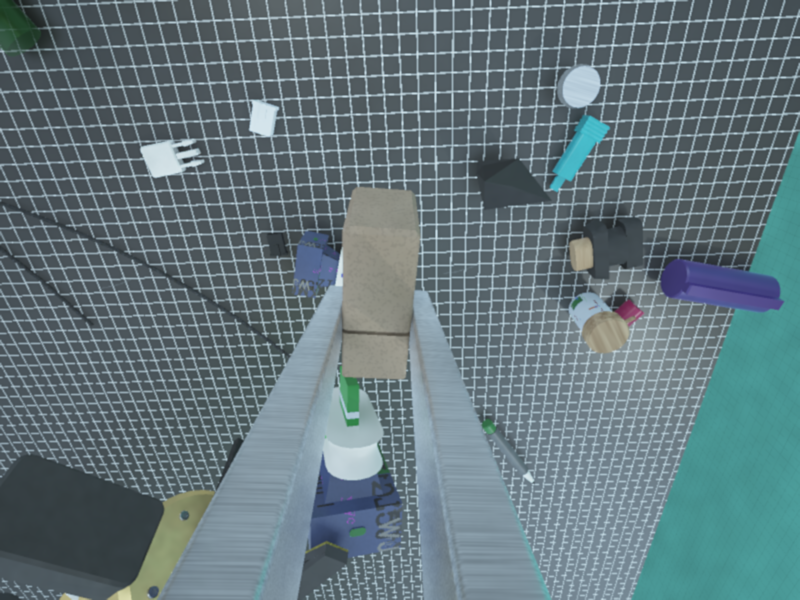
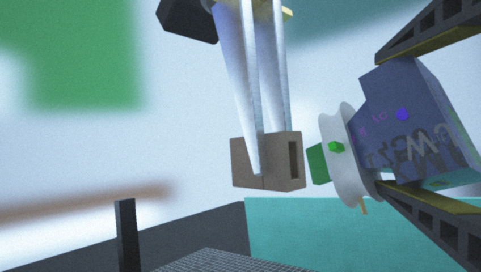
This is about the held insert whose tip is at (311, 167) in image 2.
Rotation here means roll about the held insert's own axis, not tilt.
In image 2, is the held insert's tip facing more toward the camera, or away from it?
Away
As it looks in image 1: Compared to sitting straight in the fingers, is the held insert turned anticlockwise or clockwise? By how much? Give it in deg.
16° anticlockwise
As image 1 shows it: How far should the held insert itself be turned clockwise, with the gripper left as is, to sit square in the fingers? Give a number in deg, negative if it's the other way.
16
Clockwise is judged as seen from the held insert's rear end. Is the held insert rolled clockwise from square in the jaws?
Yes
